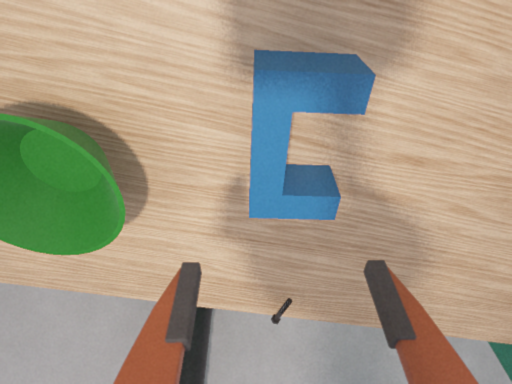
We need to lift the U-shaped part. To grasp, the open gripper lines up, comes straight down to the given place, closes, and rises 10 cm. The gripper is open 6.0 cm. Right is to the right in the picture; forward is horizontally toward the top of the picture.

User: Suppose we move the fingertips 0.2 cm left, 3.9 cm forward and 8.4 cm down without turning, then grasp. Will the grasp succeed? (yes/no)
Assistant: no

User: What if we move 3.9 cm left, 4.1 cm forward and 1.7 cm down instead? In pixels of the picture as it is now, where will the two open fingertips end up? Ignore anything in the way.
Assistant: [74, 148] and [259, 146]

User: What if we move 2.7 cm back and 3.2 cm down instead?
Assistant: [215, 248] and [334, 246]

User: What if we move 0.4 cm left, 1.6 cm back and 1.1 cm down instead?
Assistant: [200, 269] and [340, 267]

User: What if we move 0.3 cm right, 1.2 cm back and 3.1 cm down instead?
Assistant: [220, 229] and [347, 228]

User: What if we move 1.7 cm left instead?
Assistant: [154, 267] and [318, 266]

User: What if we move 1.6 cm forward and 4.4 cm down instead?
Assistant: [210, 162] and [344, 161]

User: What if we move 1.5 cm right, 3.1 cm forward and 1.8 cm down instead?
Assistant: [241, 169] and [413, 167]

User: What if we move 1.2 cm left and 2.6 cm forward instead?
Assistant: [152, 216] and [343, 214]
